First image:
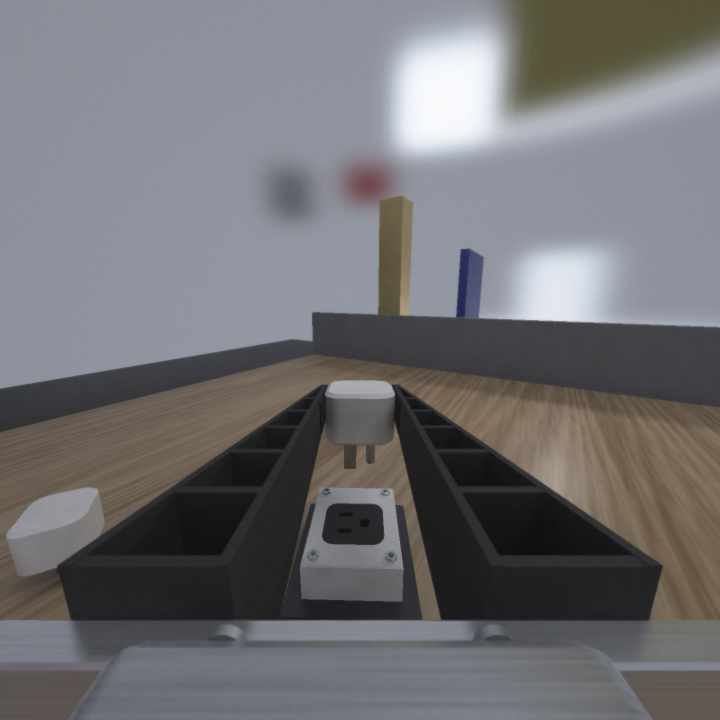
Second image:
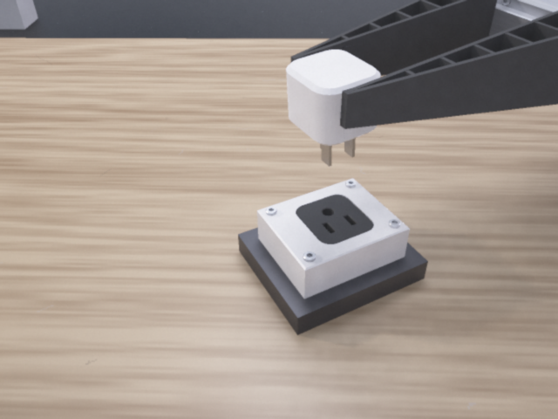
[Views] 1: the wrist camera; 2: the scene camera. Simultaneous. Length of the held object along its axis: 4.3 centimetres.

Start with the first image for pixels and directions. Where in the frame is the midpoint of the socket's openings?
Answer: (353, 522)

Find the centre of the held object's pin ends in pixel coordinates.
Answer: (359, 462)

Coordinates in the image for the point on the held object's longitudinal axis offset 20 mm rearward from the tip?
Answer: (359, 427)

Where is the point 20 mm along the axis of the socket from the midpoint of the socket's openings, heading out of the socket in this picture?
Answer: (353, 491)

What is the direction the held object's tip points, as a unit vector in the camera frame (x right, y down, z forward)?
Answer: [0.00, 0.99, 0.16]

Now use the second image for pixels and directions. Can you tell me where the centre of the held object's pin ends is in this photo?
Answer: (331, 153)

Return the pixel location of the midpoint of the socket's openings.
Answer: (334, 217)

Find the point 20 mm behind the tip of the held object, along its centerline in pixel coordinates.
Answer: (332, 116)

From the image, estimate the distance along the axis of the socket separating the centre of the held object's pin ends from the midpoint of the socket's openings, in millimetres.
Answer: 36.9

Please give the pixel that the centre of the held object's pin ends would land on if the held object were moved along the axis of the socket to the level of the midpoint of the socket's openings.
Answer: (328, 215)

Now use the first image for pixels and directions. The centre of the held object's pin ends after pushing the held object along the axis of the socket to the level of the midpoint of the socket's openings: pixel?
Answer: (359, 520)

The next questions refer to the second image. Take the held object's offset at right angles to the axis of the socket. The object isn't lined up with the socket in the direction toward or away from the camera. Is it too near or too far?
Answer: Too far

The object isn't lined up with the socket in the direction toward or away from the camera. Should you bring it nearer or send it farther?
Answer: Nearer

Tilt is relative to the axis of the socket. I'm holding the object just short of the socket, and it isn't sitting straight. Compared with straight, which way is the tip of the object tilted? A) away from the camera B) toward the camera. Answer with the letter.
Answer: A

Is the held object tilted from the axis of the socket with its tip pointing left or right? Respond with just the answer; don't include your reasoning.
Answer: Right

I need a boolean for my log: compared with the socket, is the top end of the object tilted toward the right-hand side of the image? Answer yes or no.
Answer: no
